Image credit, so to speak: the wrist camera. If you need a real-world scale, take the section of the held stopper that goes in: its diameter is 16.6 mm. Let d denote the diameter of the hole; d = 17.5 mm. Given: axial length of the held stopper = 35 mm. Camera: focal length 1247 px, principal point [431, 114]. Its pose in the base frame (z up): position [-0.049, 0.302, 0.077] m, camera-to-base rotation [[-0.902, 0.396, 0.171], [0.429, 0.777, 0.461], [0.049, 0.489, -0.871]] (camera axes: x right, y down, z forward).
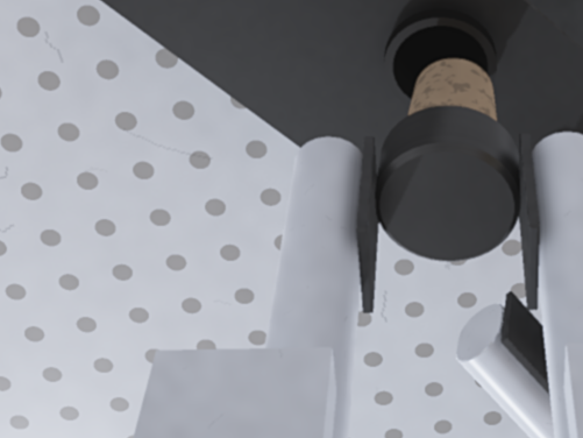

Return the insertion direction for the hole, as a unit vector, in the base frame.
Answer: [-0.07, -0.03, -1.00]
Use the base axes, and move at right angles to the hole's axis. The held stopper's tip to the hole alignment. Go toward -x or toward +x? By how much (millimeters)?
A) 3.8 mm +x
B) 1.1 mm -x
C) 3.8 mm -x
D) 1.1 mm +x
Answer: D
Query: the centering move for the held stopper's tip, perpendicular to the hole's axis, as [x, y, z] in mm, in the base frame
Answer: [1.1, -3.5, 0.0]
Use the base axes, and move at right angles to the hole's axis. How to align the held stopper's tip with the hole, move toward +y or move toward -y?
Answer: -y
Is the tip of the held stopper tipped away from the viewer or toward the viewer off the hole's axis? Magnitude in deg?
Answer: Away, 1.0°
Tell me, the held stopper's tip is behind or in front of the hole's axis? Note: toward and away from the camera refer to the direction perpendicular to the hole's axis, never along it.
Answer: Behind
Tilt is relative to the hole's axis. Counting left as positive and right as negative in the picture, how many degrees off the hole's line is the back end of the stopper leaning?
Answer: 2.4°
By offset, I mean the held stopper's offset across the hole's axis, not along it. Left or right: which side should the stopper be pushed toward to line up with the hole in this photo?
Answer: left
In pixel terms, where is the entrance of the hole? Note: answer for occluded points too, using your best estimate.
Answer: [440, 67]
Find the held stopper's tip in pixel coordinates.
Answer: [454, 92]
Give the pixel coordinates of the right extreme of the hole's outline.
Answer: [488, 66]
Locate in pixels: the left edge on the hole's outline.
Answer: [392, 68]
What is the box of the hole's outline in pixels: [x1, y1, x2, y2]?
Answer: [392, 25, 487, 107]
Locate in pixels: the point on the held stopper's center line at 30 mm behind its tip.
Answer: [448, 188]
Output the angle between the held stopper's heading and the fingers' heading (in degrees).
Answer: 3.2°
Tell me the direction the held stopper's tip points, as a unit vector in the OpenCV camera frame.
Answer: [0.05, -0.52, 0.85]
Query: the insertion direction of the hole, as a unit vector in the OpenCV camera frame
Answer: [0.00, -0.54, 0.84]
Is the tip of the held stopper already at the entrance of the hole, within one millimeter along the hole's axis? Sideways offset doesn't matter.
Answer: No
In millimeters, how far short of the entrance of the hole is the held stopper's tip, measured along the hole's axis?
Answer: 4.5 mm
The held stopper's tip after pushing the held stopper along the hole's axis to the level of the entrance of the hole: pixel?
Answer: [453, 80]
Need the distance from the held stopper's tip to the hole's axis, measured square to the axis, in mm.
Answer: 3.6 mm
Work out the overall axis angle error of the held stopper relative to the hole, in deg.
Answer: 2.6°
